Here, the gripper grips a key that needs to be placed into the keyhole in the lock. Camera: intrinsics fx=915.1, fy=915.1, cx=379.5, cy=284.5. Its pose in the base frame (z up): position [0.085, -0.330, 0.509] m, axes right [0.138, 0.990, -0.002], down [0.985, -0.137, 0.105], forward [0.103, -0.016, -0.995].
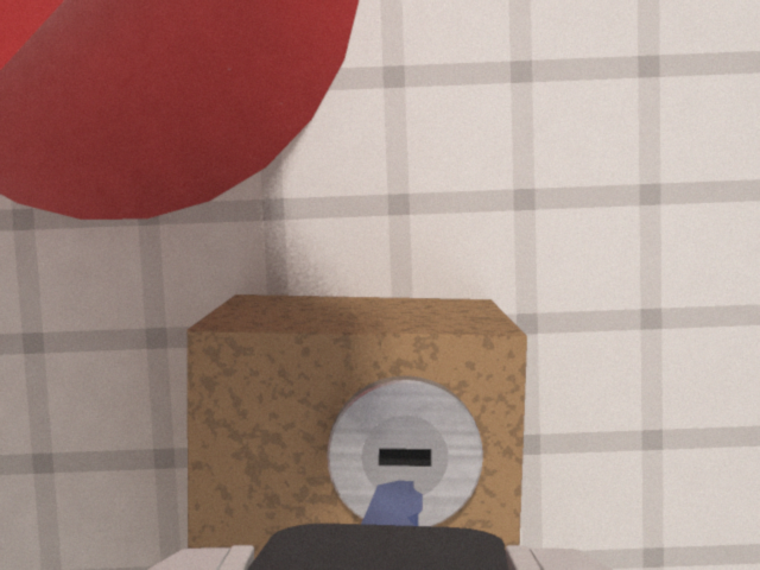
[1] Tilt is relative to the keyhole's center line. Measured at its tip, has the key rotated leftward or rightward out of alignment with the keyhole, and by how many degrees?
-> Rightward, 5°
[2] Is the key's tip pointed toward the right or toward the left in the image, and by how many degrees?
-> Toward the right, 5°
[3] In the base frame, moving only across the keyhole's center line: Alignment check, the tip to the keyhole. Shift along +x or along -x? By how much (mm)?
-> -x, 1 mm
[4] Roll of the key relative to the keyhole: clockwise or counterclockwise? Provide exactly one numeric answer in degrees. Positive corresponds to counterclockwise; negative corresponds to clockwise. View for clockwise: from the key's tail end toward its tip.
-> +1
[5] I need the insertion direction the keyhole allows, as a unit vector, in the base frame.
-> [0.00, 0.00, -1.00]
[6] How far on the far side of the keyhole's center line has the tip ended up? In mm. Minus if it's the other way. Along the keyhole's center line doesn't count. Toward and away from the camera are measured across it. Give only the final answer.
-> +1
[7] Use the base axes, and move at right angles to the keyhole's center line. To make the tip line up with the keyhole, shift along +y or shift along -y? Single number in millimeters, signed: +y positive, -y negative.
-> 0
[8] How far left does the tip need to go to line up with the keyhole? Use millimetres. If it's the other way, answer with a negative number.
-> 0
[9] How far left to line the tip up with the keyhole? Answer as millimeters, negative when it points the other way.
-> 0
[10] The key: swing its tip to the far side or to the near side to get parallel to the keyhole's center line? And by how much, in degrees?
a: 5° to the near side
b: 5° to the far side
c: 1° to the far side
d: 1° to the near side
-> a
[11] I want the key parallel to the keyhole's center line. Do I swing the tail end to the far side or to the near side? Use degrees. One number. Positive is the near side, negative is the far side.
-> -5
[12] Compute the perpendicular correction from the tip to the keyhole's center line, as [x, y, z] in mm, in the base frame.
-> [-0.6, 0.3, 0.0]
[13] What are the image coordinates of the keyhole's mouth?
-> (405, 457)
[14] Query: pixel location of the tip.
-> (406, 487)
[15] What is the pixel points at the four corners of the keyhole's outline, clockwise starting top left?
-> (378, 447), (431, 448), (431, 466), (378, 465)
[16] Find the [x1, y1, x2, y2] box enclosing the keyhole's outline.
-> [378, 447, 431, 466]
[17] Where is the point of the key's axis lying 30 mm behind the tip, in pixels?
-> (386, 554)
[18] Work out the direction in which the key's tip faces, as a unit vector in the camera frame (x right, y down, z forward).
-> [0.10, -0.02, 0.99]
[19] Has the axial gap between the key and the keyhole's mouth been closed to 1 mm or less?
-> no
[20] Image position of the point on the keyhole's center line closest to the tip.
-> (407, 483)
